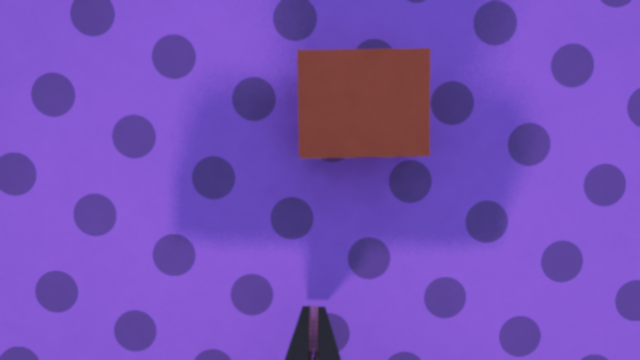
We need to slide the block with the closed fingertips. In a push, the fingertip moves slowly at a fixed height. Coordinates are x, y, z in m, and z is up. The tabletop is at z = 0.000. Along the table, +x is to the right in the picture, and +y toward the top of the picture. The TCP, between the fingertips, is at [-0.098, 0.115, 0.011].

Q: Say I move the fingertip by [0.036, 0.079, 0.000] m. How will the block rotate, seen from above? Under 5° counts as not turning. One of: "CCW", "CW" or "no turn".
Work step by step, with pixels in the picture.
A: The push goes from [313, 317] to [406, 116].
In the picture, it goes mostly up.
The center of mass is at [359, 109].
The push's line passes right of the center of mass.
Pushing up, right of the center of mass, turns it counterclockwise.
Answer: CCW
